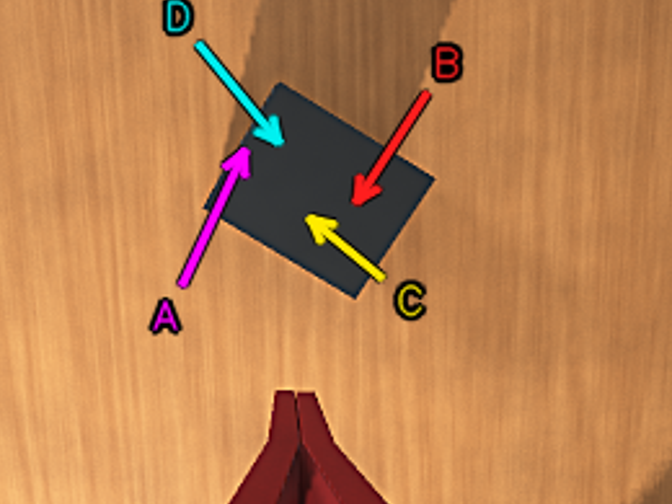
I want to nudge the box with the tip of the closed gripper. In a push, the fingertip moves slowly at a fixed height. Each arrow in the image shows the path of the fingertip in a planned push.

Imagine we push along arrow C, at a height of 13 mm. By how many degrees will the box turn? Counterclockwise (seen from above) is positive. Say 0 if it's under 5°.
-32
